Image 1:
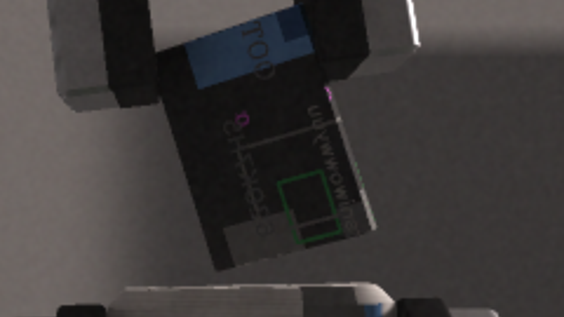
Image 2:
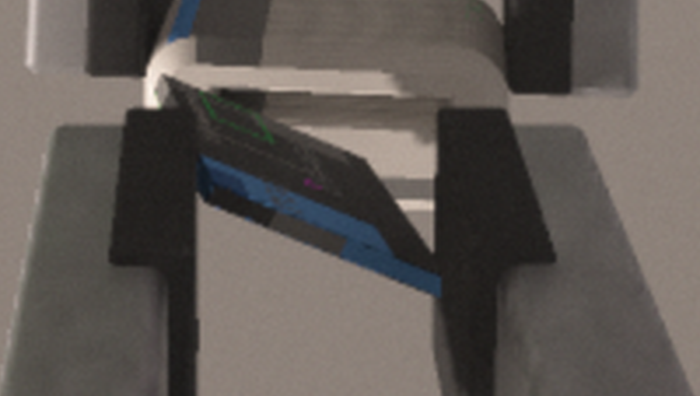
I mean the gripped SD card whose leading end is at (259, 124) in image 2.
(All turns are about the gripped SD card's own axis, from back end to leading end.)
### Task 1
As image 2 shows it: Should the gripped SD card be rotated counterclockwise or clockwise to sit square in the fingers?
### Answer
counterclockwise
